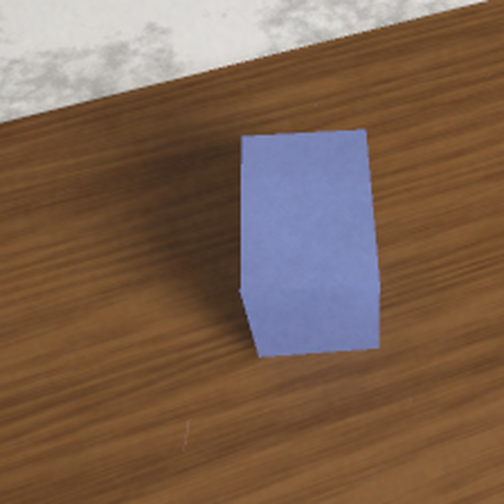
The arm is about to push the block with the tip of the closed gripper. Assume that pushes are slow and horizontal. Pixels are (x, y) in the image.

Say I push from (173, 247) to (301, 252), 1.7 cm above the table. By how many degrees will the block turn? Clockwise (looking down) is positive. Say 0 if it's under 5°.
0
